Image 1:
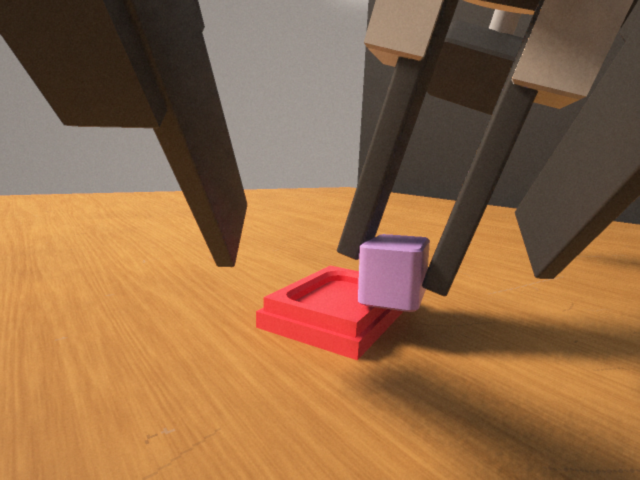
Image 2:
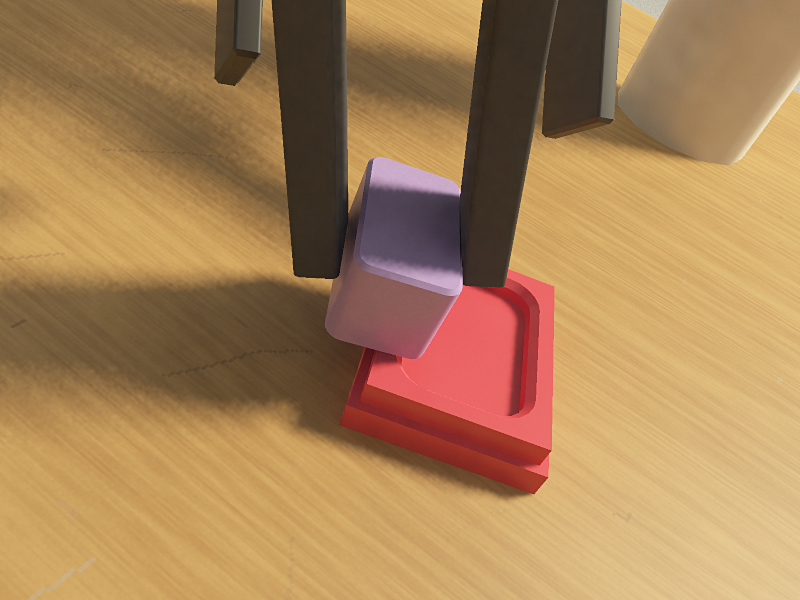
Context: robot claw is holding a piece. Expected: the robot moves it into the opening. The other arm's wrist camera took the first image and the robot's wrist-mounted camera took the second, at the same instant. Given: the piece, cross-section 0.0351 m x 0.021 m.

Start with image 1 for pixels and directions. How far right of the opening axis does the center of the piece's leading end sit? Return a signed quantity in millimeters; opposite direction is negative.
21.2

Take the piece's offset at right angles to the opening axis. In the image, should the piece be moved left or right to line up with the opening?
Left

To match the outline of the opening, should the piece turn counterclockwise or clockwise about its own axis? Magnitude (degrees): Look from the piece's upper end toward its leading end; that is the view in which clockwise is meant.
9.0° clockwise

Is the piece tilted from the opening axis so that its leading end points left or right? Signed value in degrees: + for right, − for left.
1.4

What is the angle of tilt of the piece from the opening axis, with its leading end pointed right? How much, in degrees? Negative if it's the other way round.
1.4

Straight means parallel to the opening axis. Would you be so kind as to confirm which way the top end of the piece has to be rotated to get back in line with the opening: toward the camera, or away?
Toward

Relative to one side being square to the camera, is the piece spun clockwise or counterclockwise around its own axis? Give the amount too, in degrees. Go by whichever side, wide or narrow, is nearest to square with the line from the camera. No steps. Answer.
8.9° clockwise

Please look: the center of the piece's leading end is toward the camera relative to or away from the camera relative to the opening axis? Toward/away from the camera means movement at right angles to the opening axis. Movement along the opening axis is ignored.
Toward

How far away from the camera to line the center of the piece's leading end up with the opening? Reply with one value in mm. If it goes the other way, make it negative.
7.6

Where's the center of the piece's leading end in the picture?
(394, 295)

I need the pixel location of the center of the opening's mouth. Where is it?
(340, 288)

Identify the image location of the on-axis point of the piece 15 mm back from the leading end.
(396, 257)

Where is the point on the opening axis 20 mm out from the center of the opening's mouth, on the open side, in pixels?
(343, 240)

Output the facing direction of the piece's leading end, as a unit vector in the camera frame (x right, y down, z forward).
[-0.03, 0.99, 0.14]

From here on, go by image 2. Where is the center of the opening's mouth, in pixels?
(474, 328)

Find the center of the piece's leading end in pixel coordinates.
(379, 289)

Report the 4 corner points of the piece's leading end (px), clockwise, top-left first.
(345, 227), (423, 251), (418, 361), (326, 336)

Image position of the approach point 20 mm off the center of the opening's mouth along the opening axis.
(511, 261)

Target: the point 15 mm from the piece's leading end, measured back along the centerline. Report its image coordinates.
(403, 240)

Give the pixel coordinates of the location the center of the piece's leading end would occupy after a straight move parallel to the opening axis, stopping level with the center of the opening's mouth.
(377, 294)

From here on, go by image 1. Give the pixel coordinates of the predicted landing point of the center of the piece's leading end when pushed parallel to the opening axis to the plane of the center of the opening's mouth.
(394, 299)

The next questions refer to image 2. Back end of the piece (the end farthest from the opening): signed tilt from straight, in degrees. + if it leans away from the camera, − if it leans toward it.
-2.9°

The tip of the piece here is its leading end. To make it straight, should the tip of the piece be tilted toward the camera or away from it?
The tip should be tilted 2.9° toward the camera.

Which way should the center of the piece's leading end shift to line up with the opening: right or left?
Right
